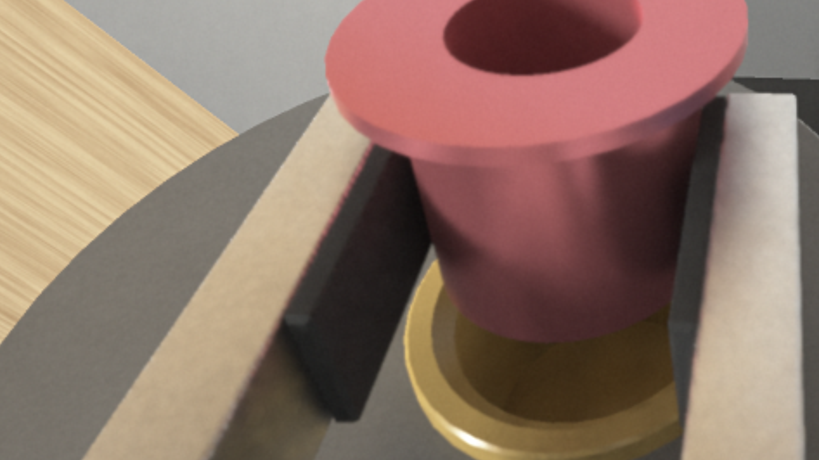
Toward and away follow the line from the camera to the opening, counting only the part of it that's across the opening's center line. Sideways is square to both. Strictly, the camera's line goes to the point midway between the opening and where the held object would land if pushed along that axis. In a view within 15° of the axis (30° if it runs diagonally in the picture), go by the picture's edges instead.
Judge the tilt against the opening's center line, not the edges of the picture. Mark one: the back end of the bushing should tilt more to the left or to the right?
left
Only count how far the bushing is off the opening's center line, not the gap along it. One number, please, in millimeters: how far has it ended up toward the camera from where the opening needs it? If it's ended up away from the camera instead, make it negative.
-1 mm
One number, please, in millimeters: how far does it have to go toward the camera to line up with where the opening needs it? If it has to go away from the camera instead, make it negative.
+1 mm
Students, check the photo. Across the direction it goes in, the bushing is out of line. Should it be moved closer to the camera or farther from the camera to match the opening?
Closer
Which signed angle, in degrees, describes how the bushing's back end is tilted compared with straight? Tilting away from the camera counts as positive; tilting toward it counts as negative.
+5°
